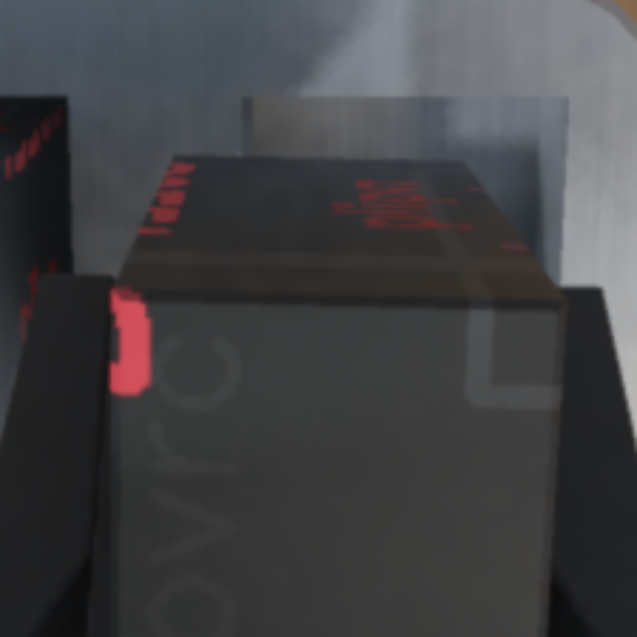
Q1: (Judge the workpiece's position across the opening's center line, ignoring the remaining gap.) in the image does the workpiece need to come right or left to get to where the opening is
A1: right
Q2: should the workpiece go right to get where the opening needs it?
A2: yes
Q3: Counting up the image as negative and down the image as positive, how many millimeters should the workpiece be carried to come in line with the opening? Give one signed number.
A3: +0.7 mm
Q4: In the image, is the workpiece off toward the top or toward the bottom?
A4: Top
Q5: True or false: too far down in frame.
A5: False
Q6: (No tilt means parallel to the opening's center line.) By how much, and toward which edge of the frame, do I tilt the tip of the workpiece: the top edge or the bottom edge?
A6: 3° toward the top edge
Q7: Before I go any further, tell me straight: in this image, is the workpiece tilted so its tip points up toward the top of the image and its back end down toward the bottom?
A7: No
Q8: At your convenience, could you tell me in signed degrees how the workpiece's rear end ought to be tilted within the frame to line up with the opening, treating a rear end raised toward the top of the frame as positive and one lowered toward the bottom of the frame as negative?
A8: -3°
